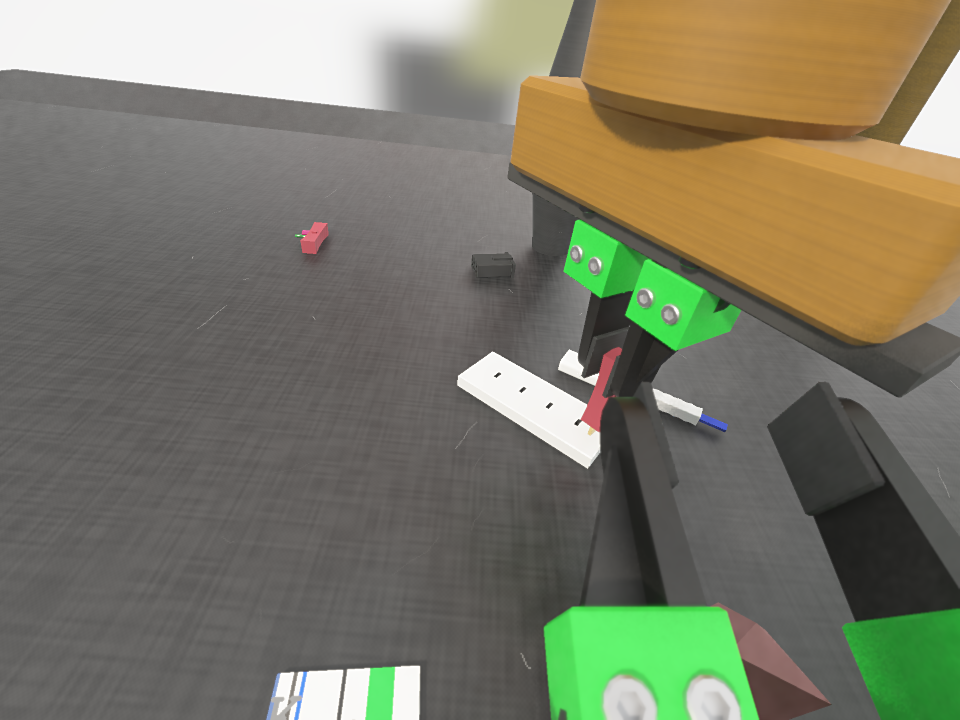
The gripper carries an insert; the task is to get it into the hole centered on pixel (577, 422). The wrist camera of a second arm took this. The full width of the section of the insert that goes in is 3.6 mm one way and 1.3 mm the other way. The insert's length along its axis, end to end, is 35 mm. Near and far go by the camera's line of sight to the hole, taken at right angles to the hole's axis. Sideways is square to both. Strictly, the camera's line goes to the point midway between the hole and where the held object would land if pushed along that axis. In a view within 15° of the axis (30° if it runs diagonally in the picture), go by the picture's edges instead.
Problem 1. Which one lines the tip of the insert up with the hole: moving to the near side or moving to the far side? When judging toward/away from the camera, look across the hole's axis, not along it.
far side

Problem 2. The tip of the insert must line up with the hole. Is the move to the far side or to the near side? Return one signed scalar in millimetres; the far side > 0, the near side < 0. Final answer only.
2.8

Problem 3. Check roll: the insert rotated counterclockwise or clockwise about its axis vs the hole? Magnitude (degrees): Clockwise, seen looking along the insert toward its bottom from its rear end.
Hard to tell from this view: somewhere between 15° clockwise and 20° counterclockwise. A closer look or another angle would help.

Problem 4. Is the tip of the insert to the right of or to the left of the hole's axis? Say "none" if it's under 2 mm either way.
right

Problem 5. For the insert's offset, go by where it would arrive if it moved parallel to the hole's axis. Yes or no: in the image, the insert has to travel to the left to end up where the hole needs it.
Yes

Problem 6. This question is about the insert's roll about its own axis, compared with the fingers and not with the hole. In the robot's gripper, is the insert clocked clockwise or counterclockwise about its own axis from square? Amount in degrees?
Hard to tell from this view: probably between 1° counterclockwise and 36° counterclockwise. A closer look or another angle would help.
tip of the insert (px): (591, 432)
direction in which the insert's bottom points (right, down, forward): [-0.12, 0.80, 0.58]
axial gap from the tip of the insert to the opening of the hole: 0.2 mm
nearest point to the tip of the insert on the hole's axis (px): (578, 422)
